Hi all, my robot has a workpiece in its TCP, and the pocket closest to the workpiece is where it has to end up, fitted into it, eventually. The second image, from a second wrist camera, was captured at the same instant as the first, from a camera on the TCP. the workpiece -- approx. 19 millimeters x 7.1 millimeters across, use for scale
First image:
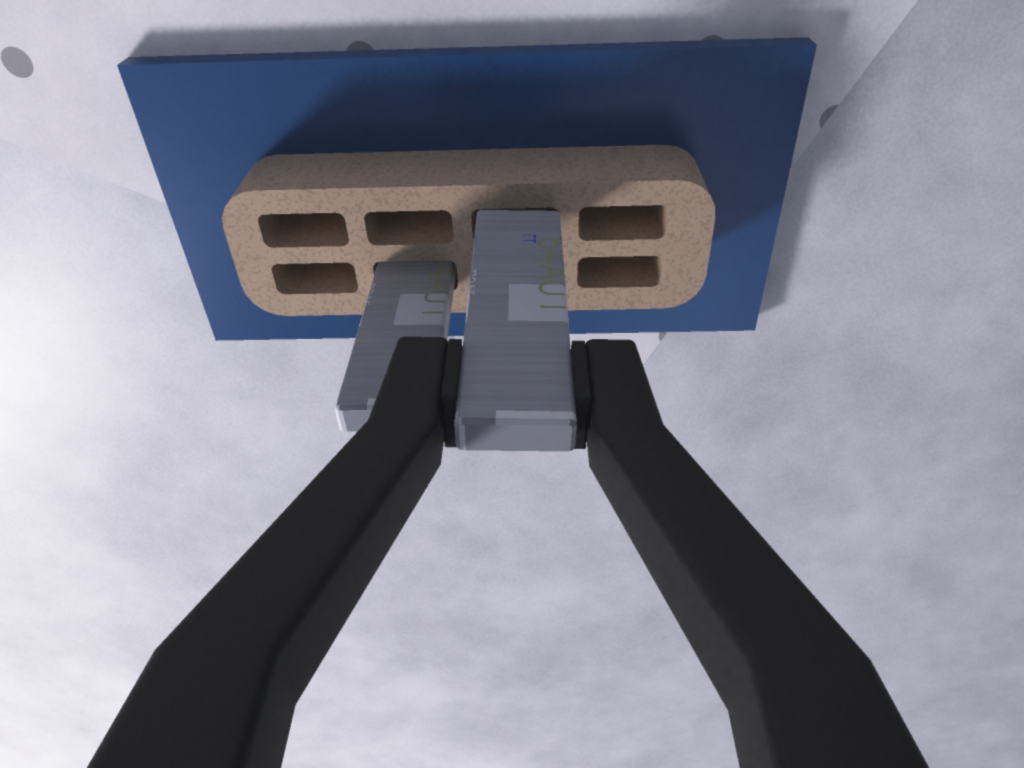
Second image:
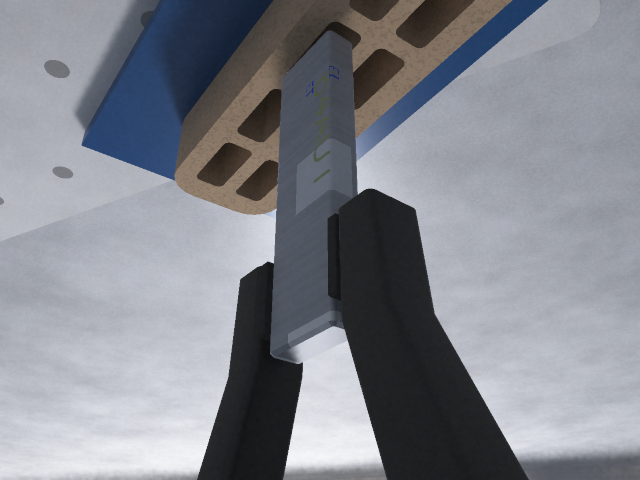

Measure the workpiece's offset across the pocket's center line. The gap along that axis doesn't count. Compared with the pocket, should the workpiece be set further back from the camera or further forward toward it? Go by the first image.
Further back
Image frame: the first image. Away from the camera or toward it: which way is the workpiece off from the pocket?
toward
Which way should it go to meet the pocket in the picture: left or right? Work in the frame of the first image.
Left
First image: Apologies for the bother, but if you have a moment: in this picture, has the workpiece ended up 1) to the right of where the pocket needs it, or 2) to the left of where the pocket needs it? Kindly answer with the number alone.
1
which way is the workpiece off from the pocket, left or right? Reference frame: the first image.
right
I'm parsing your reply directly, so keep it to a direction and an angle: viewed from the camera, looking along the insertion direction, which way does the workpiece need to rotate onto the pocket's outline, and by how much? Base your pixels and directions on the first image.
counterclockwise 2°
